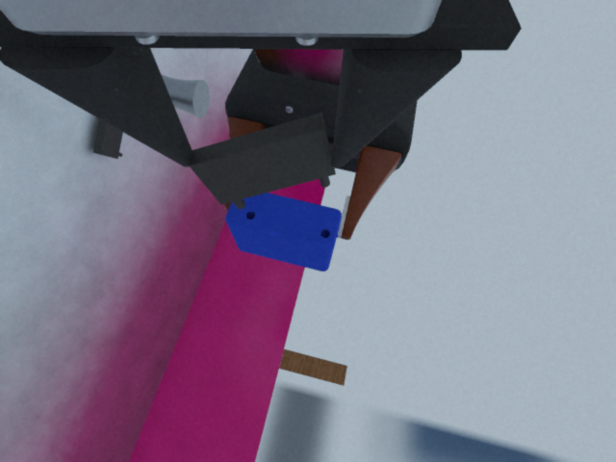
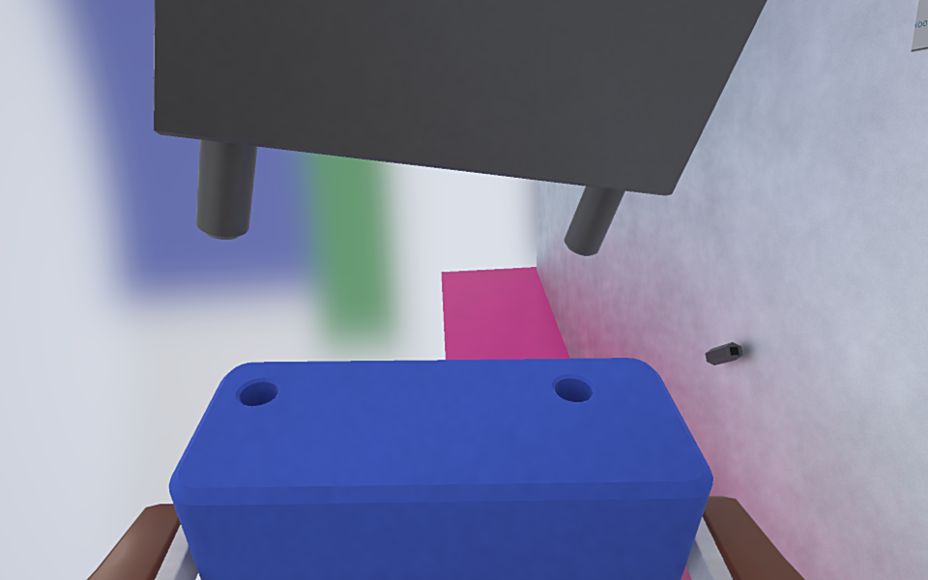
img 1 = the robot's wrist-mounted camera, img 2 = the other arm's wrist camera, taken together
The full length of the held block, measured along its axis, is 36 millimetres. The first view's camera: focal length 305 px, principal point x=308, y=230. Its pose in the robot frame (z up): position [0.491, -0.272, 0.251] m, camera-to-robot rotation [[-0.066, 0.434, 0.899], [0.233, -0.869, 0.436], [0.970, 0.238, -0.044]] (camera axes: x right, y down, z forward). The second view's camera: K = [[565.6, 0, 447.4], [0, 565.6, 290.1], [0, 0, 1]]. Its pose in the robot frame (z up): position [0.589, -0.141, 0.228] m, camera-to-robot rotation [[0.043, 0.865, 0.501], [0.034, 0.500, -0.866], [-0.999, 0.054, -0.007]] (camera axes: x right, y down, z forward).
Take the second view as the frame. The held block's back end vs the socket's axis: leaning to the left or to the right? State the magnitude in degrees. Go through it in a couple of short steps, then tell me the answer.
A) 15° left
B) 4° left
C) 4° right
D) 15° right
Leading end at x=429, y=241
20 mm back along its center line: x=483, y=48
If it were straight, that would be at x=425, y=40
The difference has a component of 57.8 px to the right
At about 11.0 px/mm, that's 57.8 / 11.0 = 5.3 mm
Its back end leans asin(5.3 / 20) = 15° that way, so its leading end points to the left
Answer: D
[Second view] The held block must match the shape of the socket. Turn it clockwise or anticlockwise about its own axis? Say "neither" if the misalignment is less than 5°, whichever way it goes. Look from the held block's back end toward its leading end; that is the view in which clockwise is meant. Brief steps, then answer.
Across its leading end, its midline runs from x=196, y=229 to x=592, y=250
Matched to the socket, that would run from x=210, y=189 to x=625, y=288
So it's rolled about 23° anticlockwise
Answer: Clockwise
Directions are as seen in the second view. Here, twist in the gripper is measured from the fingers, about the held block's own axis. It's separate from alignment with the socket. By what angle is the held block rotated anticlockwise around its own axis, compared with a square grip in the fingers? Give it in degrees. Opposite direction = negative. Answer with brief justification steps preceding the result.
Across its leading end, its midline runs from x=196, y=229 to x=592, y=250
Square in the fingers, that would run from x=196, y=214 to x=605, y=262
So it's rolled about 8° anticlockwise
Answer: 8
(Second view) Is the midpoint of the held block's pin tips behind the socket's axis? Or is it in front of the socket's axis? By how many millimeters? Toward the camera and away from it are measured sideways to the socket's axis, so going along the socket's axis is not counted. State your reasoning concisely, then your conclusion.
The second view: leading end at x=429, y=241, socket at x=416, y=389
The first view: leading end at x=283, y=195, socket at x=287, y=224
Let g be the gap along the axis, d the offset away from the second view's camera, and s the offset to the right in the second view
s ≈ 2.0 mm
In the second view it looks 15.6 mm out along the axis: 0.77 g + 0.64 d - 0.01 s = 15.6
In the first view it looks 13.7 mm out along the axis: 0.46 g - 0.84 d + 0.27 s = 13.7
Solving: g = 22.9 mm, d = -3.1 mm
Answer: 3.1 mm in front
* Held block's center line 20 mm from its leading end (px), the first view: x=268, y=167
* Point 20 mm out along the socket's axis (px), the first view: x=286, y=204
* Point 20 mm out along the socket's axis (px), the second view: x=411, y=254
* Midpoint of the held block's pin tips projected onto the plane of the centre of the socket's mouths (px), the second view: x=432, y=403
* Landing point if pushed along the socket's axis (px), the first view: x=285, y=218
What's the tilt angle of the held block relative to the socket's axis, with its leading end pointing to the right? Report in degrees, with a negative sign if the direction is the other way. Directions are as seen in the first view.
14
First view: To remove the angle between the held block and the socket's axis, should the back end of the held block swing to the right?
Yes
